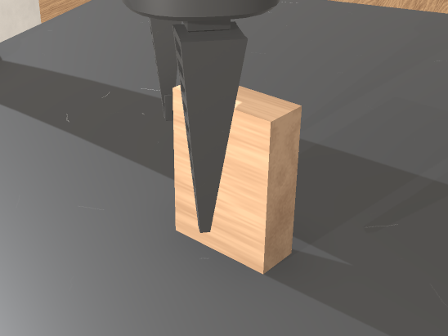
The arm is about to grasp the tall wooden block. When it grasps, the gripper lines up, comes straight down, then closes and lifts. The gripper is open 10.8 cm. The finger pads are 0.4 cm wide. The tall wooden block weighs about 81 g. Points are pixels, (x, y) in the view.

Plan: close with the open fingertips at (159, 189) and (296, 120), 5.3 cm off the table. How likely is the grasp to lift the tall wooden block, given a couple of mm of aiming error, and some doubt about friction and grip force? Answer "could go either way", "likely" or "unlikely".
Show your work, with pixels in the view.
Way in: clear.
The fingers overlap it by 3.3 cm from their tips.
Width at the pads: 2.5 cm
Once gripped, the pads press on it head-on.
Weight: about 81 g
Center of mass: (233, 172), 0.3 cm horizontally from the middle of where it's gripped
The pads can hold that.
Answer: likely
